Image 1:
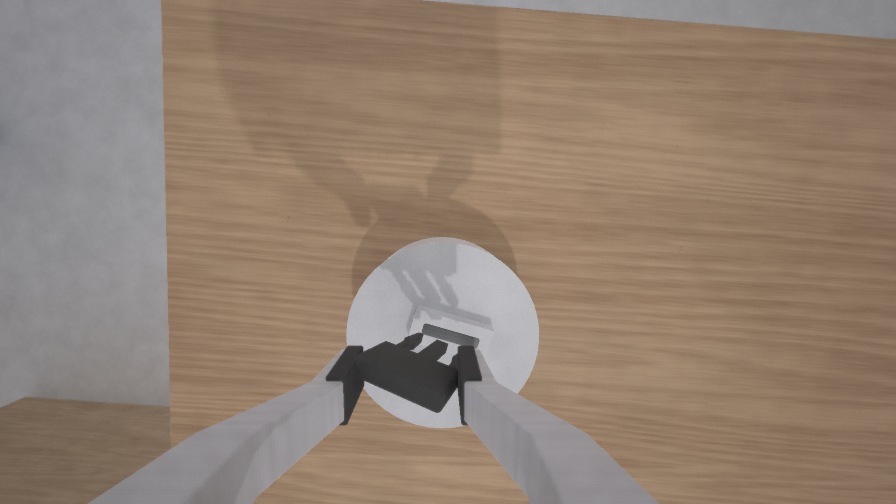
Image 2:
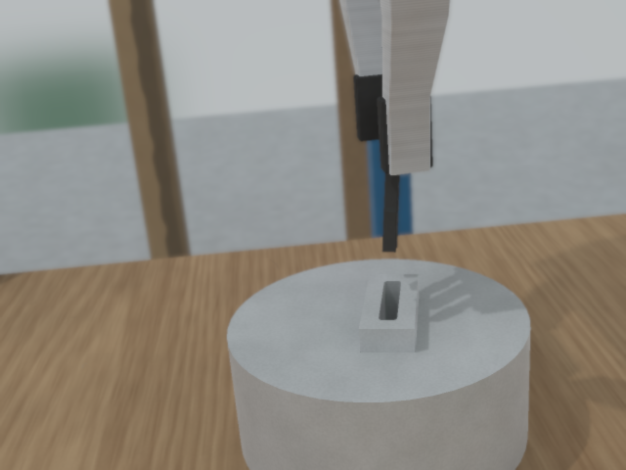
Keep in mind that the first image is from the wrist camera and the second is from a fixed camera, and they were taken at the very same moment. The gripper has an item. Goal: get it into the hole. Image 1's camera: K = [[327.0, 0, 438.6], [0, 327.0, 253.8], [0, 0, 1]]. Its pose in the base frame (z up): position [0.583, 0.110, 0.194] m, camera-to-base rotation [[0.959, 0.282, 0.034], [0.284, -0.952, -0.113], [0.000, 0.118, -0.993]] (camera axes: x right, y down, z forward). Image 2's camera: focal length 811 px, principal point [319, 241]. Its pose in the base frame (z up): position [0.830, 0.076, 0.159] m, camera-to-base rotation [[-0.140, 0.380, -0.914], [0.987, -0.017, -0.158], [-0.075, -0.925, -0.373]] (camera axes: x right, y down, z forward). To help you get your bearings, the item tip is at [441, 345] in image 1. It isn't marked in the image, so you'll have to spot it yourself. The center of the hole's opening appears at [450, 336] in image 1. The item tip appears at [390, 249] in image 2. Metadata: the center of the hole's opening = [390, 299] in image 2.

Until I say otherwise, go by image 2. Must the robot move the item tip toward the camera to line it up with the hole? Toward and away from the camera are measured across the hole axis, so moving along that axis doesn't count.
yes
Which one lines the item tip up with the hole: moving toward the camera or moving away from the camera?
toward
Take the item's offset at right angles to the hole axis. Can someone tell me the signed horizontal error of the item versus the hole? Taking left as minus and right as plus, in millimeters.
+0.7 mm
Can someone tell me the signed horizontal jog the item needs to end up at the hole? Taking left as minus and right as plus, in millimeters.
-0.7 mm
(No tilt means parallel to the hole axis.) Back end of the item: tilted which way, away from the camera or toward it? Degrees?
Away from the camera, 19°
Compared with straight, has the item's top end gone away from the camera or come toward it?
Away
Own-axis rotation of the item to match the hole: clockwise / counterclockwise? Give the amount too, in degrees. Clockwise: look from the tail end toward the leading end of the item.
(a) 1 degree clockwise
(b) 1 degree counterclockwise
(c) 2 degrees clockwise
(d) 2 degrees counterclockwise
c
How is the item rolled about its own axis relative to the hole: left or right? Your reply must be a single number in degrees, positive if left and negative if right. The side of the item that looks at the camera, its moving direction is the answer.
-2
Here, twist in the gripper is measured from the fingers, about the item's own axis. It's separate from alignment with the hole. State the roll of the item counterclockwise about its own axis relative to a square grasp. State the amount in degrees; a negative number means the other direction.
-16
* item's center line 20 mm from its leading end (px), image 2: [392, 184]
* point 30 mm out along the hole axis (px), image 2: [386, 208]
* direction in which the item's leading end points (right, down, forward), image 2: [-0.03, 1.00, 0.06]
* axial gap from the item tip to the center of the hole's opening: 15.0 mm
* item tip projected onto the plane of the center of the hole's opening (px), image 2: [392, 293]
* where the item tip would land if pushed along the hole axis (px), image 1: [441, 333]
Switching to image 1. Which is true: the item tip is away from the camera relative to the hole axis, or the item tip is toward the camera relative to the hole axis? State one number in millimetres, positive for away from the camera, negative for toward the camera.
-1.8
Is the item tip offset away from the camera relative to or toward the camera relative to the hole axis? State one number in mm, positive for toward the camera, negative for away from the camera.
1.8
